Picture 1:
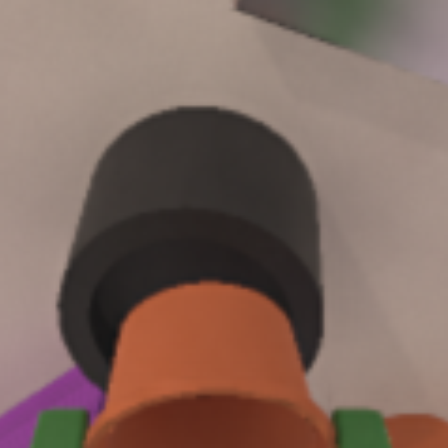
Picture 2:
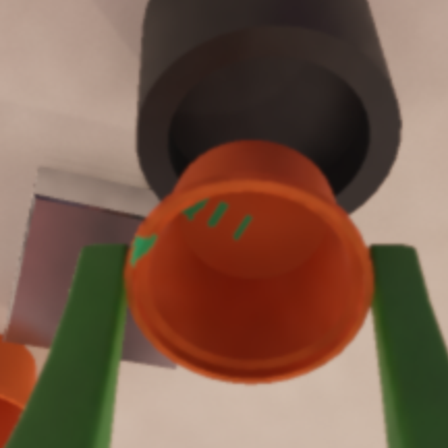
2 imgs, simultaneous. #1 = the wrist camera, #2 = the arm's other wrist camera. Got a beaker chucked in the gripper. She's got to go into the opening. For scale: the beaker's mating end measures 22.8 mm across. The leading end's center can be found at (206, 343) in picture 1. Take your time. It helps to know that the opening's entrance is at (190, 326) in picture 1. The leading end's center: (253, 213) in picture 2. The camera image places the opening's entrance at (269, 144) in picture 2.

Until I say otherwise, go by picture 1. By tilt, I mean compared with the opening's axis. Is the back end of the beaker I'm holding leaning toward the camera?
No.
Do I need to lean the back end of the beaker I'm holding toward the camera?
Yes.
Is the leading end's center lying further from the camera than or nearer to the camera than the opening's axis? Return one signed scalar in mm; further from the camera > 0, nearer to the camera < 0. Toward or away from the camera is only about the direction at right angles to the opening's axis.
-5.0
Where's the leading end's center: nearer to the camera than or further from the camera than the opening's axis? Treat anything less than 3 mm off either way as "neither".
Nearer
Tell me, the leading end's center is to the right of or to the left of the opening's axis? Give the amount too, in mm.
Right, 2.4 mm
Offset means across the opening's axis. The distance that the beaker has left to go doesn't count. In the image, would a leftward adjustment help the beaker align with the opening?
Yes
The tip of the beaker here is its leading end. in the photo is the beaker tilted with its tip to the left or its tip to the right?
left
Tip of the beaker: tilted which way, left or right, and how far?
5.9° to the left
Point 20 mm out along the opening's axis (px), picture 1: (179, 423)
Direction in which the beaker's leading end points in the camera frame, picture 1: [-0.04, -0.82, 0.56]
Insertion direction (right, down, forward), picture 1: [0.05, -0.69, 0.72]
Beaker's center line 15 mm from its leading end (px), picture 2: (249, 272)
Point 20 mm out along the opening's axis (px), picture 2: (279, 238)
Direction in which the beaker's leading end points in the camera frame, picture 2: [0.04, -0.54, 0.84]
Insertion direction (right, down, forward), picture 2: [-0.05, -0.70, 0.72]
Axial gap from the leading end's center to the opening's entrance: 9.6 mm
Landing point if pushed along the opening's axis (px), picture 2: (249, 171)
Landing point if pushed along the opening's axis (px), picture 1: (209, 299)
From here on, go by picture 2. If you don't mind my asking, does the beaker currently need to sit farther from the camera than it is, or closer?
closer
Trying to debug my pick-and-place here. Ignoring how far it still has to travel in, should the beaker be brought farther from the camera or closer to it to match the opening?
Closer
